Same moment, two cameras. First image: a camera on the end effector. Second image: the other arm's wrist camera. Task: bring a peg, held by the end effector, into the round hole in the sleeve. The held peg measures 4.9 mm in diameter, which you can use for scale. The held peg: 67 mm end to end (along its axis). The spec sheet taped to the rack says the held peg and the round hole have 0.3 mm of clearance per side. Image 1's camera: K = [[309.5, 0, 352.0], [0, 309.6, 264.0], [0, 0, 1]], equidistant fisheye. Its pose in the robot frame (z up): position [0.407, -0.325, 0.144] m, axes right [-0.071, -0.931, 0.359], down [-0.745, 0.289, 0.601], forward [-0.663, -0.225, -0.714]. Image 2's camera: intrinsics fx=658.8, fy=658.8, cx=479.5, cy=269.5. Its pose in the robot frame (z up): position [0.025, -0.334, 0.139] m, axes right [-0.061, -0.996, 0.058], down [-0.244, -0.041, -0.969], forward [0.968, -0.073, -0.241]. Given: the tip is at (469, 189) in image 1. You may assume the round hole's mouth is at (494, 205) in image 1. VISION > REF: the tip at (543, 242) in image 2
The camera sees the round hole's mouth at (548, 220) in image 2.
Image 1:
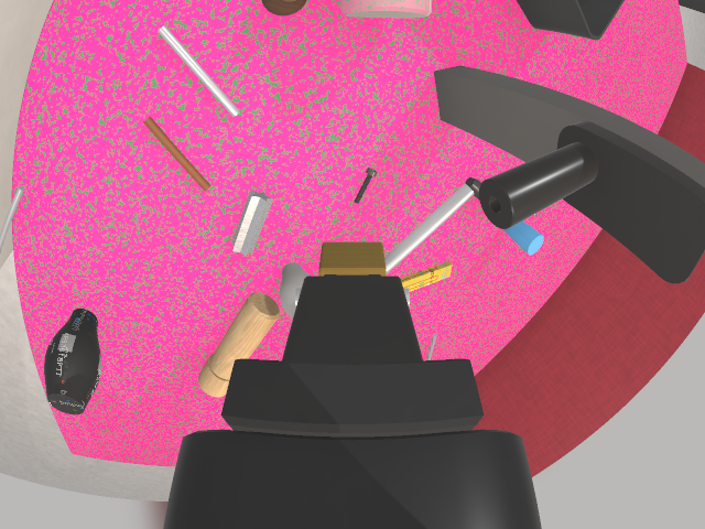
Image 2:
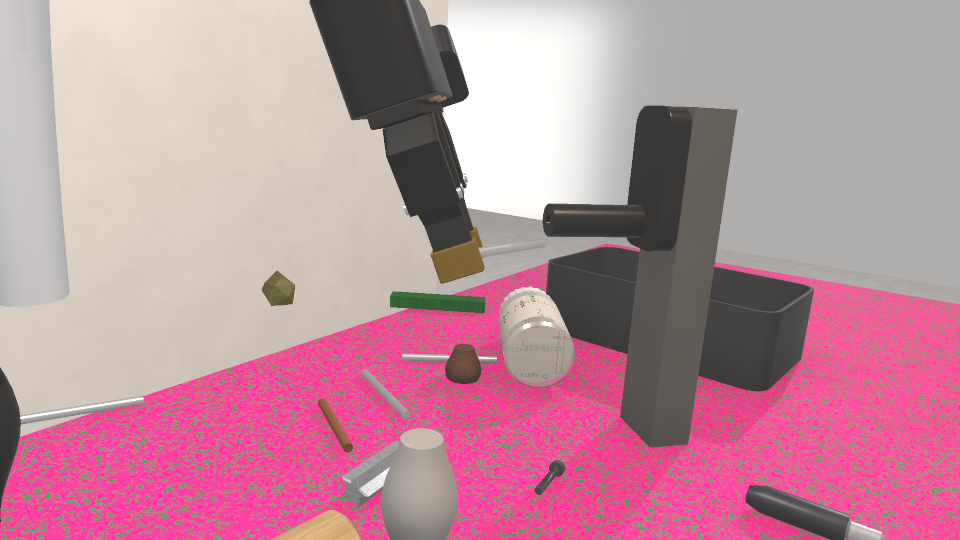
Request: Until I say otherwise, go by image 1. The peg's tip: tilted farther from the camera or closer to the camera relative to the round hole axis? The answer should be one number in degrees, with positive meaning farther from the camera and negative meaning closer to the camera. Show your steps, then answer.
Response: If it were straight, the peg would be seen about 59° from end-on
It's seen about 78° from end-on
Its tail end leans 78 - 59 = 19° farther from the camera, so its tip points closer to the camera
Final answer: -19

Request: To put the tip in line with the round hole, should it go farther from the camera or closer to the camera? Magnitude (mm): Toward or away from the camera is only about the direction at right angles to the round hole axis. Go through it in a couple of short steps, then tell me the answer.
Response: Image 1: tip at (469, 189), round hole at (494, 205)
Image 2: tip at (543, 242), round hole at (548, 220)
Let g be the gap along the axis, d the offset away from image 1's camera, and s the offset downward in image 1
s ≈ -8.3 mm
In image 1 it looks 5.6 mm out along the axis: 0.83 g + 0.56 d + 0.03 s = 5.6
In image 2 it looks 11.7 mm across the axis (down is positive): 0.84 d - 0.54 s = 11.7
Solving: g = 1.2 mm, d = 8.6 mm
Final answer: 8.6 mm closer

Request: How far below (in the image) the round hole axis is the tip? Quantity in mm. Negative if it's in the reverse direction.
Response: -8.3

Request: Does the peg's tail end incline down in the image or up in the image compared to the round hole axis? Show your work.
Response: Tip at (469, 189)
30 mm back along its center line: (406, 247)
If it were straight, that would be at (393, 222)
The difference has a component of 27.8 px down in the image
At about 3.05 px/mm, that's 27.8 / 3.05 = 9.1 mm
Its tail end leans asin(9.1 / 30) = 18° that way, so its tip points up in the image
Final answer: Down
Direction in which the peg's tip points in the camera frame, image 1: [0.71, -0.66, -0.23]
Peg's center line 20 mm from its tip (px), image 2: (515, 247)
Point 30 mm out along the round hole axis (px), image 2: (492, 219)
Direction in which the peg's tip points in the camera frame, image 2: [0.76, -0.14, 0.63]
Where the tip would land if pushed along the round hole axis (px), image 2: (546, 242)
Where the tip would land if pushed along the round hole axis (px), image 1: (471, 187)

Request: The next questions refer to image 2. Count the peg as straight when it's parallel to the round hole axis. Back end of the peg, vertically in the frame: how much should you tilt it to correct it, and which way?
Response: 6°, up

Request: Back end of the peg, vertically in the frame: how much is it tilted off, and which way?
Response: 6°, down
